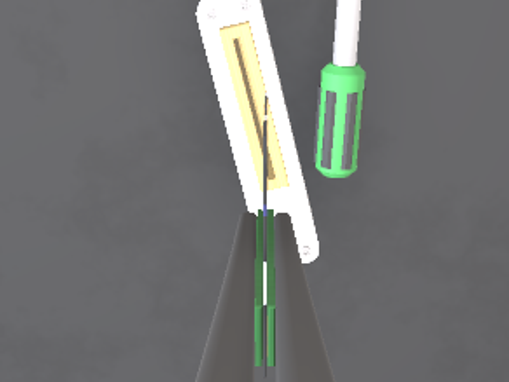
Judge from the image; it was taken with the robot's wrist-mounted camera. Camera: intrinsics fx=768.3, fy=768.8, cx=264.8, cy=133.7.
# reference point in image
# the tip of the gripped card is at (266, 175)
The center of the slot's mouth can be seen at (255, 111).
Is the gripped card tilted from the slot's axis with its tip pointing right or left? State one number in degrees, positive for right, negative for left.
+1
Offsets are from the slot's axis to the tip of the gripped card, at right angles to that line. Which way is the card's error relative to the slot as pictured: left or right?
Right
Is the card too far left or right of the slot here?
right
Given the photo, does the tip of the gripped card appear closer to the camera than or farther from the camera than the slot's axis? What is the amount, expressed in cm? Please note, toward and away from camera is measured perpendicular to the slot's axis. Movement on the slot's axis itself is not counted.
farther, 1.06 cm
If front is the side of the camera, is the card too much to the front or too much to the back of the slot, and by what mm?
Too much to the back, 10.6 mm.
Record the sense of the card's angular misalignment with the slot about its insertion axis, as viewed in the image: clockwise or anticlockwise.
clockwise
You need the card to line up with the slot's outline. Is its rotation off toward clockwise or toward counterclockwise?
It's off toward clockwise.
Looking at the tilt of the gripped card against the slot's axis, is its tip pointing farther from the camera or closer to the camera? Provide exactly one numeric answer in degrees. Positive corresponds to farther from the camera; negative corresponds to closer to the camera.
+9
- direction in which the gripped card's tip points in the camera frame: [0.01, -0.16, 0.99]
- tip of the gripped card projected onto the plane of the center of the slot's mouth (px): (263, 137)
